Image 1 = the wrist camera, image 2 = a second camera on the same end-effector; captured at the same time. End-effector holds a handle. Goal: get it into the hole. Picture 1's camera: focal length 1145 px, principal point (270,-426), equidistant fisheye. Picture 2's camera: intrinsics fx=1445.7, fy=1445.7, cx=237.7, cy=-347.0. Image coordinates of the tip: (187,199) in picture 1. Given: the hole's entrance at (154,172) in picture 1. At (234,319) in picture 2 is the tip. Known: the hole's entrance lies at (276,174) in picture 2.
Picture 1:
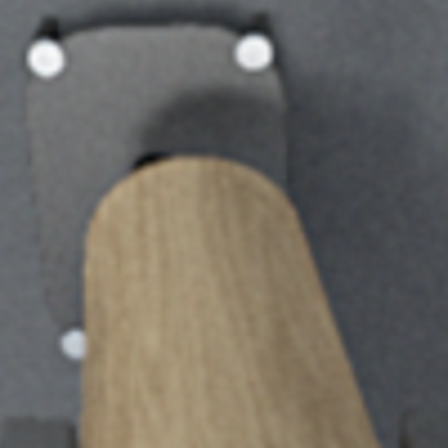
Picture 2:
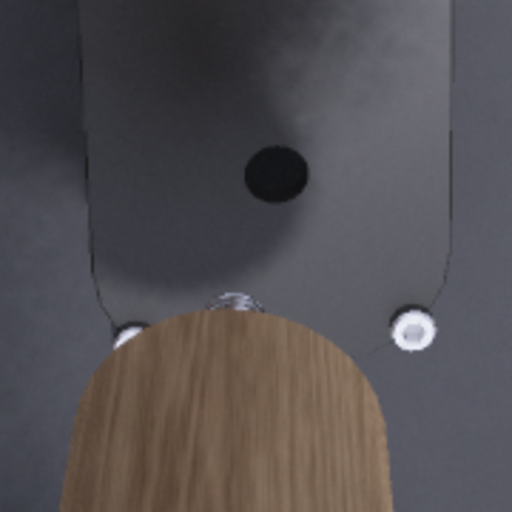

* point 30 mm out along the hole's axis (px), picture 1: (146,244)
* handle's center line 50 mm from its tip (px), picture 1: (211,356)
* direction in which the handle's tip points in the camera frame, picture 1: [-0.13, 0.09, 0.99]
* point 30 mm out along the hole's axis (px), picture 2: (297,330)
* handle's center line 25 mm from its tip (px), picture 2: (228,486)
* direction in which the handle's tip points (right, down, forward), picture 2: [0.02, -0.24, 0.97]
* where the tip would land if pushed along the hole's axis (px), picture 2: (225,207)
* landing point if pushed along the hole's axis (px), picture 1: (189,149)
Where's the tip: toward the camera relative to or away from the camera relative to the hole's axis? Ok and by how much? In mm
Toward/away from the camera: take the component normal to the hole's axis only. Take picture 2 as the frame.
away, 4.1 mm
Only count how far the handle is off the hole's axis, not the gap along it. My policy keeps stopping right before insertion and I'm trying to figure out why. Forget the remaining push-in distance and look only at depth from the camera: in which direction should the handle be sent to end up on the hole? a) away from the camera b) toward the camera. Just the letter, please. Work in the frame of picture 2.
b
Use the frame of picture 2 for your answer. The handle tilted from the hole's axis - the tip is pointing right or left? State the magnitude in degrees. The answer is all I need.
right, 4°
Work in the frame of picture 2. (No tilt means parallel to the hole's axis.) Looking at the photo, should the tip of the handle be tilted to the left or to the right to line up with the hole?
To the left.
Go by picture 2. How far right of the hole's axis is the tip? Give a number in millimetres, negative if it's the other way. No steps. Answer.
-7.2
